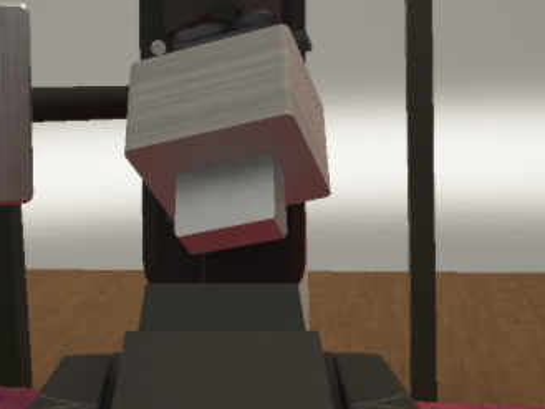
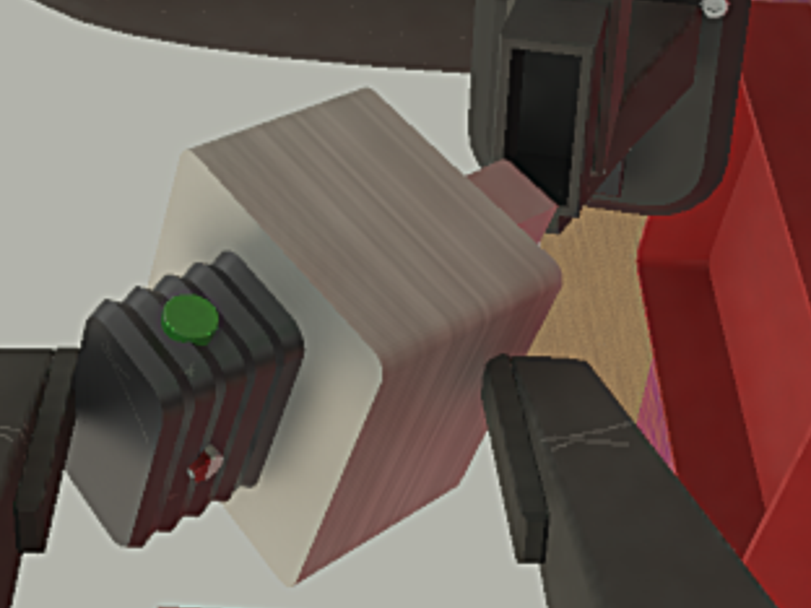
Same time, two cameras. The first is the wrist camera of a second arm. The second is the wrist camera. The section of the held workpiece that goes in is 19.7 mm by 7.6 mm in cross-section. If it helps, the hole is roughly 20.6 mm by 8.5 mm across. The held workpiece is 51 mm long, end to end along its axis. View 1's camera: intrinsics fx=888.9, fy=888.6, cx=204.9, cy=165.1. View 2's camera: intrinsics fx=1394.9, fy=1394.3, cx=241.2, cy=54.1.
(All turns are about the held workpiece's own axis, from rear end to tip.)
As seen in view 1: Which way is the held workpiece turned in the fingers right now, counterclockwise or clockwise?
Counterclockwise

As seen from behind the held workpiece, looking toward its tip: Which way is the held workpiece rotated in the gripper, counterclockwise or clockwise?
Clockwise

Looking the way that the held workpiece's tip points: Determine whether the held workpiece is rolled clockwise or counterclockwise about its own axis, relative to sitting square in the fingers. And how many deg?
Clockwise, 20 degrees

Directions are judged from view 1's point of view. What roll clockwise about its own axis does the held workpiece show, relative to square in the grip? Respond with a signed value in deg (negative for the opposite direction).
-20

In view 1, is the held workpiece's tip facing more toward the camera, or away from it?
Toward
